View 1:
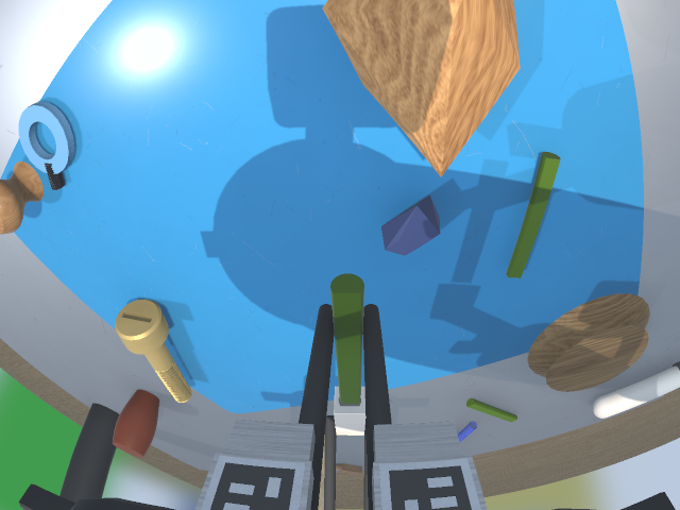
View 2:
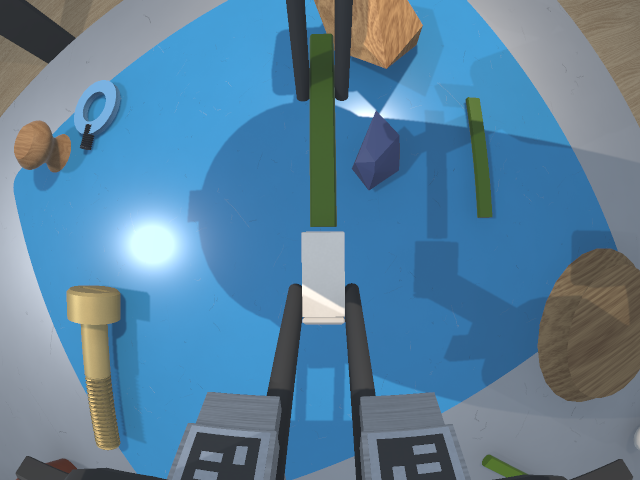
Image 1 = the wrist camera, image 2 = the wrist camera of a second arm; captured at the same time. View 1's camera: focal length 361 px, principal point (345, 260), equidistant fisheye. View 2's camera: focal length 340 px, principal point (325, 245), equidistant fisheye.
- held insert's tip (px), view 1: (350, 398)
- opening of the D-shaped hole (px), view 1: (350, 399)
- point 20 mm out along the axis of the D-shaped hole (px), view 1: (349, 379)
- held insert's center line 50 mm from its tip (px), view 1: (348, 335)
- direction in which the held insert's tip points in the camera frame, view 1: [0.02, 0.71, 0.70]
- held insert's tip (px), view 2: (323, 226)
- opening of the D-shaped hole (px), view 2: (323, 231)
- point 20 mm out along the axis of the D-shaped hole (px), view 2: (322, 174)
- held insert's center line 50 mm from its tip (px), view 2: (322, 91)
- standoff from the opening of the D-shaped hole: 2 mm
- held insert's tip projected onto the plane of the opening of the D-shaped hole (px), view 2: (323, 231)
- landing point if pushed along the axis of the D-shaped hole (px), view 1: (350, 399)

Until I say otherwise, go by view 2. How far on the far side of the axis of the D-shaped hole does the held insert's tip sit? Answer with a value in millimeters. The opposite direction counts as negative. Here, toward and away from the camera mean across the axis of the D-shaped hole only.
0

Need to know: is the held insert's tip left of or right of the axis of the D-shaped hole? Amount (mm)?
0 mm

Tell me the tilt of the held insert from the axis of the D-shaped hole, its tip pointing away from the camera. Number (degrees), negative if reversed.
0
